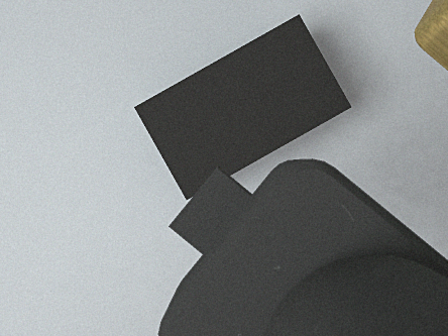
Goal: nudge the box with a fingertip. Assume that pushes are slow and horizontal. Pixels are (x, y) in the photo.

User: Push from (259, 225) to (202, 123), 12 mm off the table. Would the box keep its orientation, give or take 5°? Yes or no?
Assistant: No
